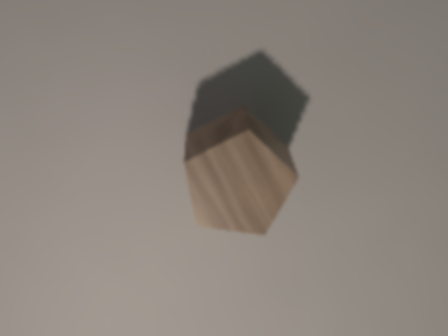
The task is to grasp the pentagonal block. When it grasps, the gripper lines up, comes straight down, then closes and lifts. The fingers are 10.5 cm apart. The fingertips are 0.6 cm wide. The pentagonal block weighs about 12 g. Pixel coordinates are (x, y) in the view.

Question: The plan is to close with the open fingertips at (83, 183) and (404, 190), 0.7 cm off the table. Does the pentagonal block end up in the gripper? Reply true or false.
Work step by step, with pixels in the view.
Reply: Way in: clear.
The fingers overlap it by 1.9 cm from their tips.
Width at the pads: 2.8 cm
Once gripped, the pads press on it about 20° from head-on.
Weight: about 12 g
Center of mass: (236, 171), 0.8 cm horizontally from the middle of where it's gripped
The pads can hold that.
Answer: true
